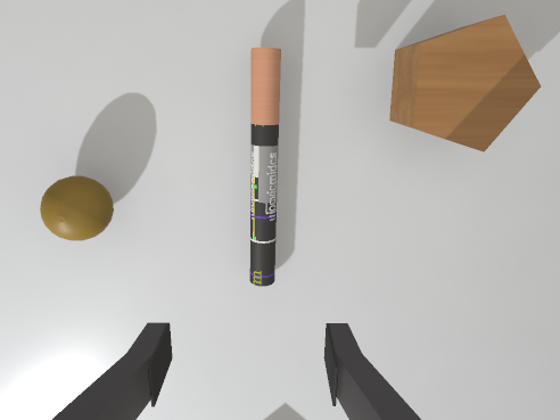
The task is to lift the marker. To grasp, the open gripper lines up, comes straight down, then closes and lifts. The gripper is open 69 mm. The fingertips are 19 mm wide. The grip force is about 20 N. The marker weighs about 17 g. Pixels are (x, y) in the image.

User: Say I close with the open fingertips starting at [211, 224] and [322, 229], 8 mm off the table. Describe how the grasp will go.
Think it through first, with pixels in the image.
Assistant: Way in: clear.
The fingers overlap it by 8 mm from their tips.
Width at the pads: 16 mm
Once gripped, the pads press on it about 5° from head-on.
Weight: about 17 g
Center of mass: [264, 174], 33 mm horizontally from the middle of where it's gripped
The pads can hold that.
Answer: It's held firmly, and lifts cleanly.
